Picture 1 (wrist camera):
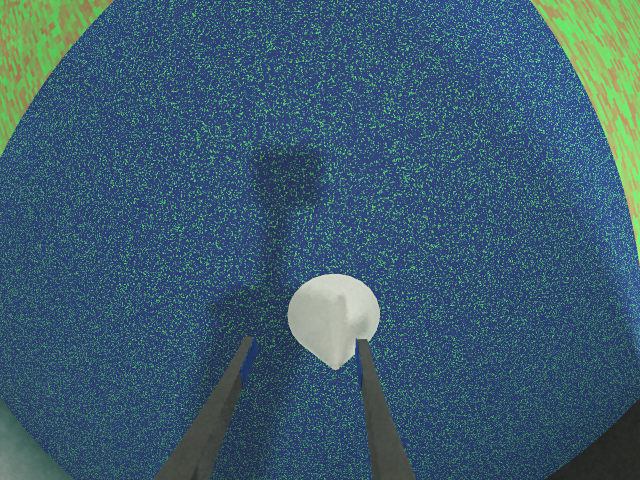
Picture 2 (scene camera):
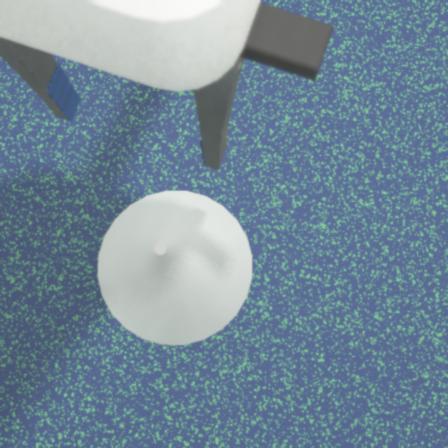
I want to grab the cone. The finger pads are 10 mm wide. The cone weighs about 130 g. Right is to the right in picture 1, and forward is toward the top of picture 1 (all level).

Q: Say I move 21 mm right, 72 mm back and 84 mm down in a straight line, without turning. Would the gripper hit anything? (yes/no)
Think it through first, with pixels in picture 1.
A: Path of the gripper's tip: [305, 345] to [338, 365]
Height above the table: 107 mm to 23 mm
Nothing is in the way.
Answer: no
